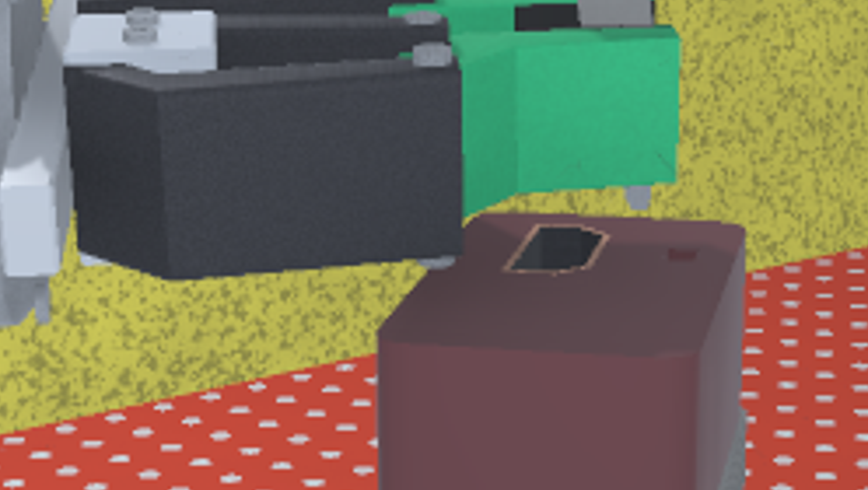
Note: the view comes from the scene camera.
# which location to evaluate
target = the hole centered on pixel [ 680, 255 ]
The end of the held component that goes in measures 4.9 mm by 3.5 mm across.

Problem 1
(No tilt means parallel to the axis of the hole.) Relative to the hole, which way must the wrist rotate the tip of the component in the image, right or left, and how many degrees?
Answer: Left, 7.8 degrees

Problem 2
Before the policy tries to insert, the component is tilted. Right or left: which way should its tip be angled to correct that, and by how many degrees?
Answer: Left, 7.8 degrees

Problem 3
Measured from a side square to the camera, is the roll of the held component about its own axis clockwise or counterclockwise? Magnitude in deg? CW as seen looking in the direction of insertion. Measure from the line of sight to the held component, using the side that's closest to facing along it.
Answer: Unclear from this view: somewhere between 8.0° clockwise and 35.0° counterclockwise. I'd look again from closer, or from another side.

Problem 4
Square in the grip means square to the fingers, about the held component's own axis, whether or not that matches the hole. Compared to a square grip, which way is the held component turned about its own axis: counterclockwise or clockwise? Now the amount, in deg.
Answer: Unclear from this view: probably between 31.0° clockwise and 12.0° counterclockwise. A closer look or another angle would help.

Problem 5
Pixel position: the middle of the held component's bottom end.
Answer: (640, 207)

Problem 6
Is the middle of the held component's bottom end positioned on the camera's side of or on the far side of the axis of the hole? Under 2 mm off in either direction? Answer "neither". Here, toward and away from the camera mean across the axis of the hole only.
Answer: Far side

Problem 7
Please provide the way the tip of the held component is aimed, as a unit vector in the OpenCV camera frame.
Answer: [0.14, 0.93, 0.34]

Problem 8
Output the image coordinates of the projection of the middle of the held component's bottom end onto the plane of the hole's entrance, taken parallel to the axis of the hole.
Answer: (639, 245)

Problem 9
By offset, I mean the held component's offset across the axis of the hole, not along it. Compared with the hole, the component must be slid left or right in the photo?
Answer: Right

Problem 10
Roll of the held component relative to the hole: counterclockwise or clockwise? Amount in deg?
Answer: Hard to tell from this view: probably between 23.0° clockwise and 20.0° counterclockwise. A closer look or another angle would help.

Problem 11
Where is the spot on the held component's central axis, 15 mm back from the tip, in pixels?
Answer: (626, 93)

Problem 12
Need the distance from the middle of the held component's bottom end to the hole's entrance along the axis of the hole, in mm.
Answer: 5.0

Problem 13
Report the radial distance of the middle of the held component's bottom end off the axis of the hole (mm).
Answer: 7.1

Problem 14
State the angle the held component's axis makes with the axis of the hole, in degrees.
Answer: 8.2
